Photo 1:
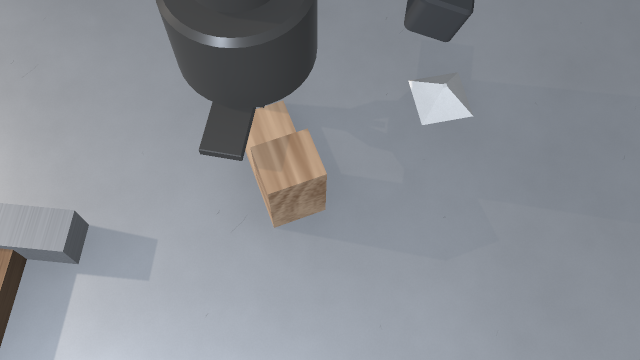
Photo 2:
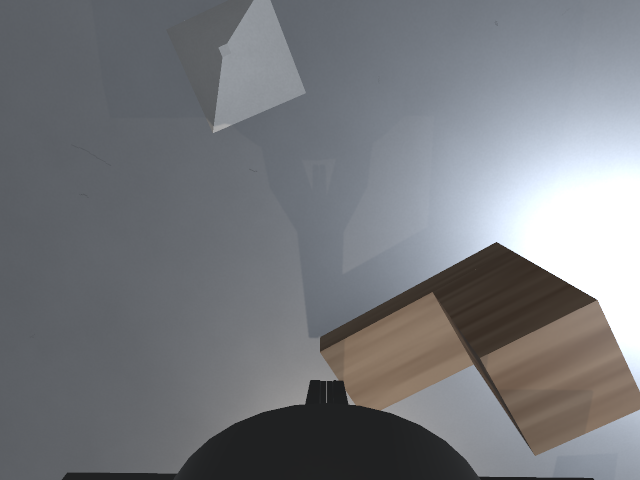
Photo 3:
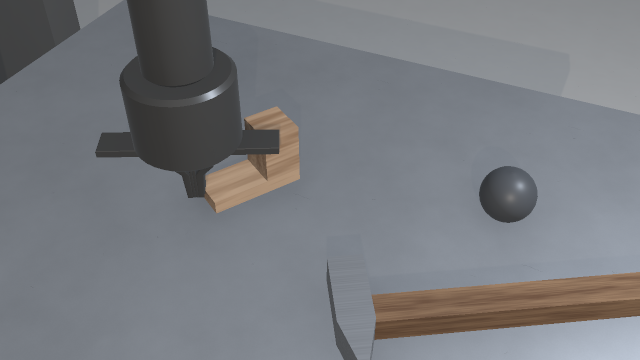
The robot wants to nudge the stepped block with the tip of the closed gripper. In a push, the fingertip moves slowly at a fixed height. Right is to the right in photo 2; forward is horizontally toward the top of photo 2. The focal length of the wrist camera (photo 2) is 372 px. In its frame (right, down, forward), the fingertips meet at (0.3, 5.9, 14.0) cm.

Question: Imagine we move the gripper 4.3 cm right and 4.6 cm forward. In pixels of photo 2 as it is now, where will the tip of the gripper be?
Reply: (453, 283)

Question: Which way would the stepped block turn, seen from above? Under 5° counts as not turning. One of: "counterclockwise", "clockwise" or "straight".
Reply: clockwise

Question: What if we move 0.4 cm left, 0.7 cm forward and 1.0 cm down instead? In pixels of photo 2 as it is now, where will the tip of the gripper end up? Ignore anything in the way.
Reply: (317, 365)

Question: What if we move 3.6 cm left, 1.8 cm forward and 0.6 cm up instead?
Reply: (223, 363)

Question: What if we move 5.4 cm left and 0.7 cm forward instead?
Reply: (183, 377)
